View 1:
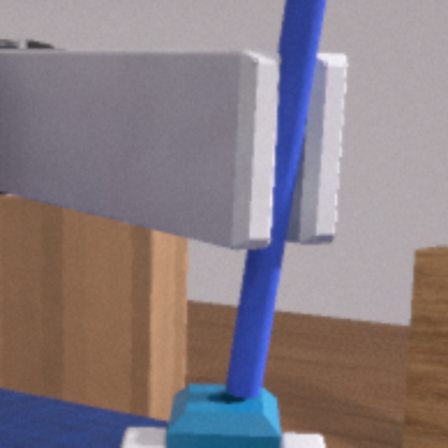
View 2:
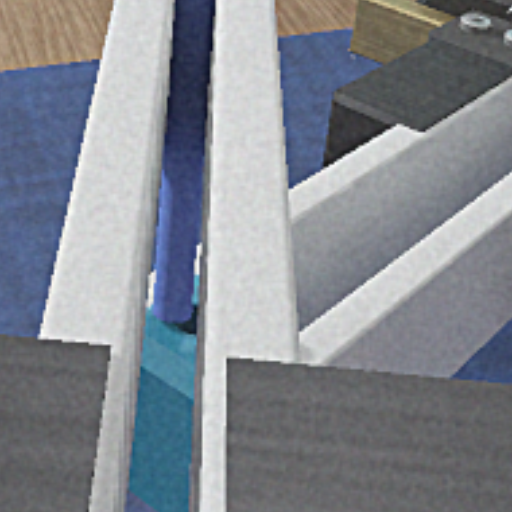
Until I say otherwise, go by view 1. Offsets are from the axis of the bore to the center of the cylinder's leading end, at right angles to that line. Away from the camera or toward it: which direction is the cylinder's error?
Away from the camera.
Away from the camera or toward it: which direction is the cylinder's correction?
Toward the camera.
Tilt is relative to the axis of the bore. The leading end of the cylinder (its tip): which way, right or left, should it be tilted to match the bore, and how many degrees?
Right, 6°
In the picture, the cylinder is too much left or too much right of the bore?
Too much right
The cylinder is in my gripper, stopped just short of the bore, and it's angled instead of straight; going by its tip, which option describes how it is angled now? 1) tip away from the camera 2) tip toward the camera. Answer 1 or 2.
1
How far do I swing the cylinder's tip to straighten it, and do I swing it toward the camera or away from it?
8°, toward the camera
